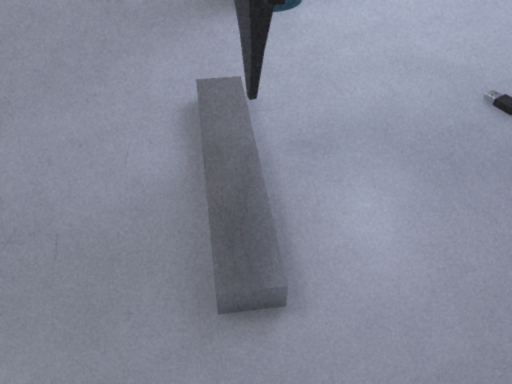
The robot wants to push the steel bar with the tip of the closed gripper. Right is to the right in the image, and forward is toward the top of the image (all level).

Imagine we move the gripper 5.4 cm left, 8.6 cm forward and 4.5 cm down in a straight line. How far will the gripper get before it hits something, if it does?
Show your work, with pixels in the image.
Path of the gripper's tip: (251, 98) to (195, 88)
Height above the table: 4.5 cm to 0.0 cm
After 6.1 cm, a finger hits the steel bar at (215, 92).
Answer: About 6.1 cm
